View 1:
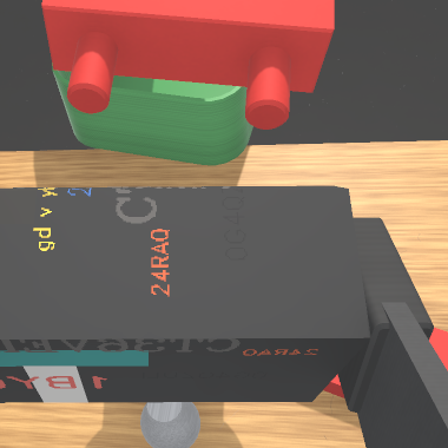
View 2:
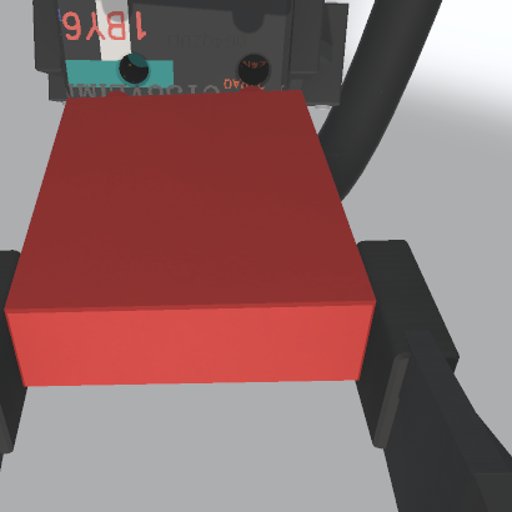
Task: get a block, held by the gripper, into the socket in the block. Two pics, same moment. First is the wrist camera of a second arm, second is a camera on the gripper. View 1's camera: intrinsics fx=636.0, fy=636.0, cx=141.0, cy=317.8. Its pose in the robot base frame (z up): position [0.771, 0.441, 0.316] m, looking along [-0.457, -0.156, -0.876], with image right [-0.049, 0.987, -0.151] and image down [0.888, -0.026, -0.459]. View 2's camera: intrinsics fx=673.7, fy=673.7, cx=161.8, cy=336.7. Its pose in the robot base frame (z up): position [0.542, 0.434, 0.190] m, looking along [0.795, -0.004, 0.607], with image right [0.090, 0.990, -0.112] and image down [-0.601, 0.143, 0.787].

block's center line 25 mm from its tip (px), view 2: (184, 155)
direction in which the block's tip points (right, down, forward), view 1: [-0.12, 0.92, -0.38]
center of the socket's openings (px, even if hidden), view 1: (179, 212)
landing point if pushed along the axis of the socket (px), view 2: (192, 70)
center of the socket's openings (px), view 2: (192, 70)

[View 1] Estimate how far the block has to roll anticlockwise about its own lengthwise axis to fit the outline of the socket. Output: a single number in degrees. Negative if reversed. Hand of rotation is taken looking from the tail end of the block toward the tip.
0
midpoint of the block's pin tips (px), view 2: (183, 103)
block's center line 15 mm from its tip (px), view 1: (185, 40)
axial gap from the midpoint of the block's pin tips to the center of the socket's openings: 20 mm

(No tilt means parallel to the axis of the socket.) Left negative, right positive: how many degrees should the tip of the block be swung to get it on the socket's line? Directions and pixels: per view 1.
7°
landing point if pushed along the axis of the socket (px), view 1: (179, 213)
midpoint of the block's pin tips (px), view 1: (176, 109)

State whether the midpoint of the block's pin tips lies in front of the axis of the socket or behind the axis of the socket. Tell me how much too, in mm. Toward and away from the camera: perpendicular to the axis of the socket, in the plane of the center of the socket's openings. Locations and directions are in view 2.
0 mm
